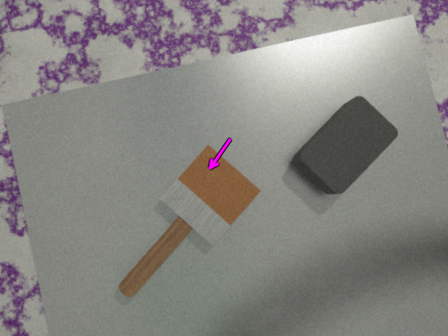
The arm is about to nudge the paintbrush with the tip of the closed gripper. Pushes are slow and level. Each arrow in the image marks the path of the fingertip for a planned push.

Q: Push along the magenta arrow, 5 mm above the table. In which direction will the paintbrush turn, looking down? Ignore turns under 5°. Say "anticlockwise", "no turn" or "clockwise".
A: no turn
